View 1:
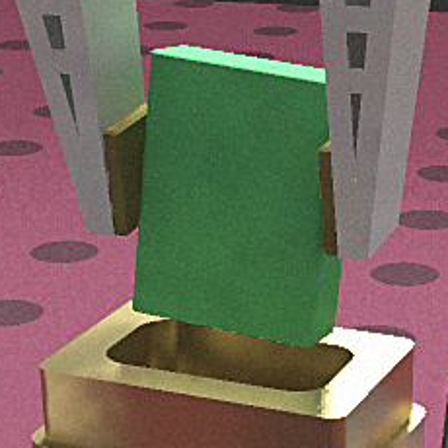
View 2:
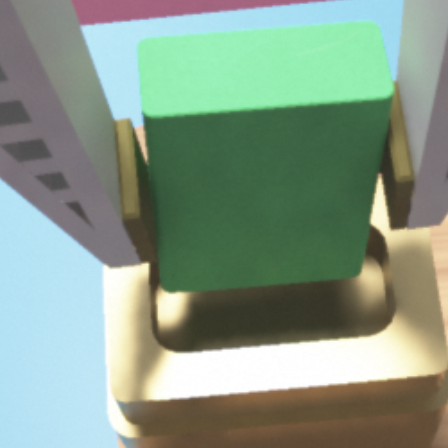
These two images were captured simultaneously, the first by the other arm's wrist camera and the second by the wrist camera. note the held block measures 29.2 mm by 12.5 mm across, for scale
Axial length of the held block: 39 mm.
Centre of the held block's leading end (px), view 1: x=233, y=321
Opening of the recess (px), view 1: x=230, y=353
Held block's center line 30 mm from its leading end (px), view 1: x=252, y=123
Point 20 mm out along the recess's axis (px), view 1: x=226, y=226
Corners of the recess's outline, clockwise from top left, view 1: x=93, y=359, x=152, y=316, x=364, y=348, x=315, y=395
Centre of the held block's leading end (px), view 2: x=258, y=250
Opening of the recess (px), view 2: x=270, y=285
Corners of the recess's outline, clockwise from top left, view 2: x=146, y=239, x=383, y=216, x=400, y=334, x=152, y=357
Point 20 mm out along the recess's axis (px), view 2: x=266, y=224
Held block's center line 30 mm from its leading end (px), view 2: x=262, y=115
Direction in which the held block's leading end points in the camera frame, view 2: [0.01, 0.50, 0.86]
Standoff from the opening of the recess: 3.6 mm
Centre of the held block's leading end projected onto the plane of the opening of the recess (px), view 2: x=259, y=261
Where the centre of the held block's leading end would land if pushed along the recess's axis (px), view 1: x=234, y=343
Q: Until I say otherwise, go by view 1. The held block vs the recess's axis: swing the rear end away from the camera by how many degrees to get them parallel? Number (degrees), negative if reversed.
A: -6
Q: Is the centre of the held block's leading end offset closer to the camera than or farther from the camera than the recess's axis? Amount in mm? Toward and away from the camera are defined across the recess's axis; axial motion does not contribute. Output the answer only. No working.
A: Farther, 4.3 mm
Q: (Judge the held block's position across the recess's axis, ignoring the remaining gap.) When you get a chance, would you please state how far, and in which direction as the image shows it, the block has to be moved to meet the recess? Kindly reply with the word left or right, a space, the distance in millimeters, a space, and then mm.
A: left 0.6 mm
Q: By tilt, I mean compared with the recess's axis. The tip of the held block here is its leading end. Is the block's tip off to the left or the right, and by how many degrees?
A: The left, 7°
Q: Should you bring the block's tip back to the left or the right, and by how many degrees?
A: The right, 7°
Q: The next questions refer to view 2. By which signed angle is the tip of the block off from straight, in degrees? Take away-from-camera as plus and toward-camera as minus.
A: -8°
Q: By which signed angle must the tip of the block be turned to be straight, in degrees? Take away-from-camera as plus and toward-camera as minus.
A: +8°
